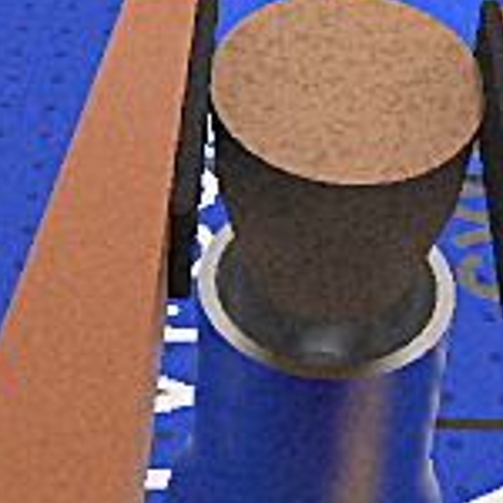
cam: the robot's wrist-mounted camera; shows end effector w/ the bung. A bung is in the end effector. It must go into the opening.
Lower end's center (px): (330, 247)
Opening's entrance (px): (326, 280)
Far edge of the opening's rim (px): (333, 207)
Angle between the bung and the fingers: 83 deg
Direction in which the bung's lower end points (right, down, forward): [-0.05, 0.77, 0.63]
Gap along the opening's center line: 9.6 mm
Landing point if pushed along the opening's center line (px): (323, 313)
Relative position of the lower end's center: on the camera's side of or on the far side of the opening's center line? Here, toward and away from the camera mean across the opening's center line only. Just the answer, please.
Camera's side
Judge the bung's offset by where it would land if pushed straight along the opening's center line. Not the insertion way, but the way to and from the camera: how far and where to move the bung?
5.0 mm farther from the camera
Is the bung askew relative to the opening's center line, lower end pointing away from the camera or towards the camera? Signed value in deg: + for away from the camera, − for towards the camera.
7
